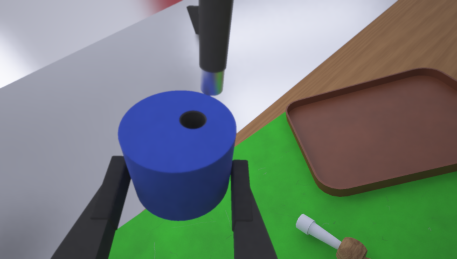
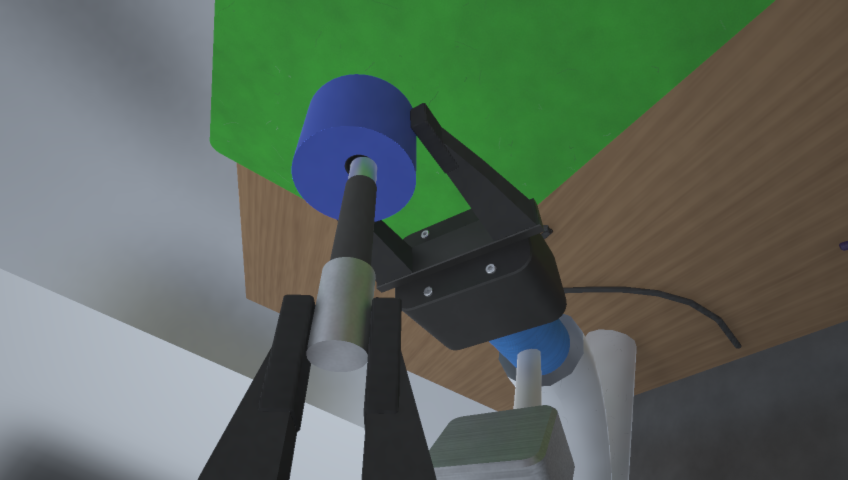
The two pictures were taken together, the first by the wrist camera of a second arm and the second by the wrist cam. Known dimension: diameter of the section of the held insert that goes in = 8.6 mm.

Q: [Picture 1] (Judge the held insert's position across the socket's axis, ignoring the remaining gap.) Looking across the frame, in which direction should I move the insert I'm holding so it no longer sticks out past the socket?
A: To the left.
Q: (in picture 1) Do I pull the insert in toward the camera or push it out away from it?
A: Pull it in toward the camera, 5 mm.
